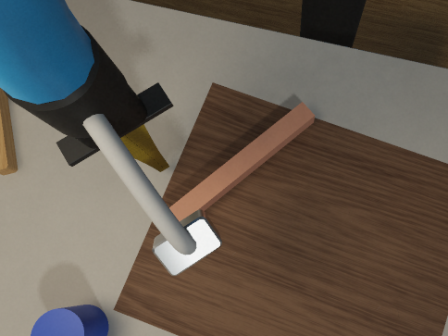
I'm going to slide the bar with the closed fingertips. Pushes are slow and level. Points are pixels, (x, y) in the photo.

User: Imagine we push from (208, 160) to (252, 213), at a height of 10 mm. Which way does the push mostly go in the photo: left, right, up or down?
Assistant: down

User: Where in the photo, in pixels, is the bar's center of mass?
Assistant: (243, 163)

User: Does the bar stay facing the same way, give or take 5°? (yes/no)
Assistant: no
